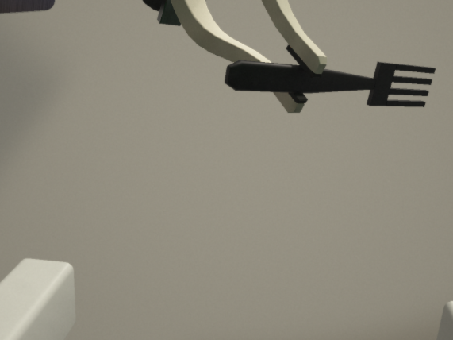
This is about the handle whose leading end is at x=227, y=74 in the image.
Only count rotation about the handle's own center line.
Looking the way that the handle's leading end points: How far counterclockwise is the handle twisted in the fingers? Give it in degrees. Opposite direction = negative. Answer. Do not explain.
-22.3
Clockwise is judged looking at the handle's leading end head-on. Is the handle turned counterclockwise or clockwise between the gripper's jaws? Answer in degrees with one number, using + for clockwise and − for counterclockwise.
-22.3
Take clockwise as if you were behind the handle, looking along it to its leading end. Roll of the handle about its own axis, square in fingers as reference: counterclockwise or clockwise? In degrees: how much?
22.3° clockwise
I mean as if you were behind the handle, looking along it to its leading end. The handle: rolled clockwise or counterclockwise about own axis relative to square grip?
Clockwise
